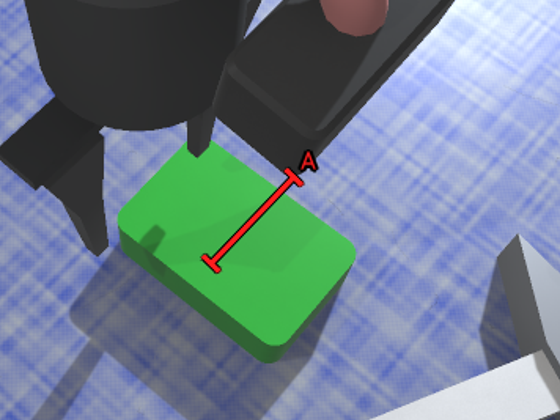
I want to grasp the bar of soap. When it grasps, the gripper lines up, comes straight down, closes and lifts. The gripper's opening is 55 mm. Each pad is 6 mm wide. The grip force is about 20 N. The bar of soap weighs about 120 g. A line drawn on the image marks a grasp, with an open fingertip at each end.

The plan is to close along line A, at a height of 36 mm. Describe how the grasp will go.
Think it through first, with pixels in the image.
Open fingertips: [211, 263] and [293, 177]
Way in: clear.
Between the pads: nothing. They close 9 mm short of it.
Answer: The fingers miss it, and close on air.
